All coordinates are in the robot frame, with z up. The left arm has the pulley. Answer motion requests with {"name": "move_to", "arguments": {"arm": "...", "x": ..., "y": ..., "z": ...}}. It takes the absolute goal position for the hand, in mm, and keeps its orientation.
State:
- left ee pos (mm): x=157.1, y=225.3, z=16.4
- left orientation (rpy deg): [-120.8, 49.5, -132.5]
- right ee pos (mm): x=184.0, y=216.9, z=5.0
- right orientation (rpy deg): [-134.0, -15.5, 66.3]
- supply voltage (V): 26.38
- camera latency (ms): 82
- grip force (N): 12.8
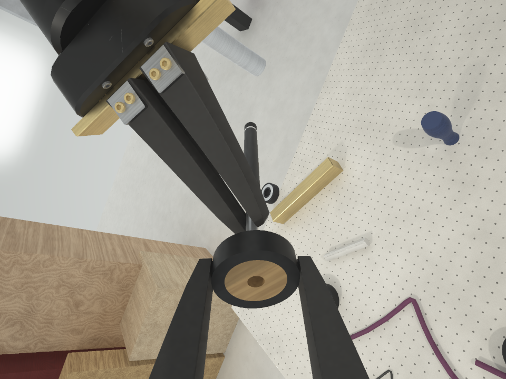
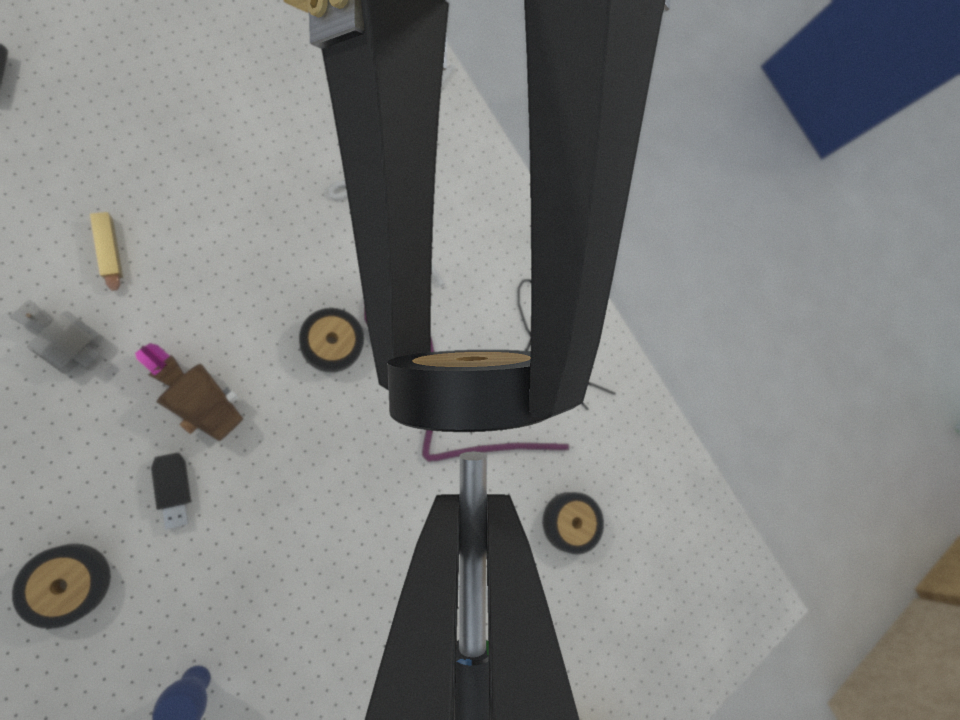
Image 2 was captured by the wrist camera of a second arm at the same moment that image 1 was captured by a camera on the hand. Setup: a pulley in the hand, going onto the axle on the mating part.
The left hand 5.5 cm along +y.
{"name": "move_to", "arguments": {"arm": "left", "x": 157.1, "y": 280.3, "z": 16.4}}
